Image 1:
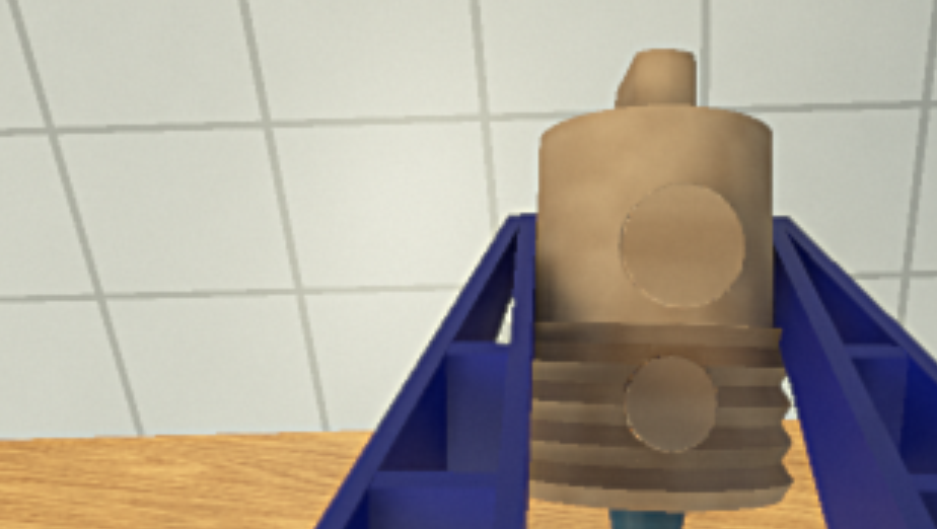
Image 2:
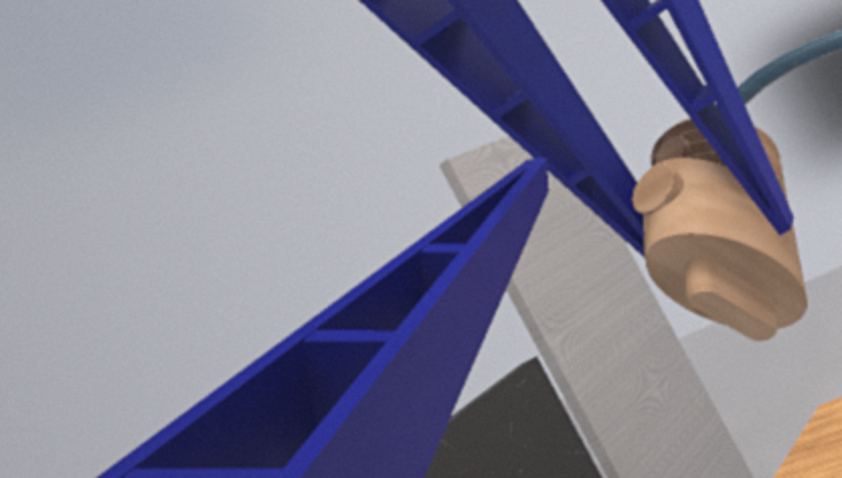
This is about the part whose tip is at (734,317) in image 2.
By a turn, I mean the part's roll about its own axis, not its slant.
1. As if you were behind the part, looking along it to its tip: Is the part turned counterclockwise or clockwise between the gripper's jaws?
Clockwise
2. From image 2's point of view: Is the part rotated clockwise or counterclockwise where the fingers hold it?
Counterclockwise
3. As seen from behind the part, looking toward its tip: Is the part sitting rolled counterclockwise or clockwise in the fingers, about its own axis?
Clockwise
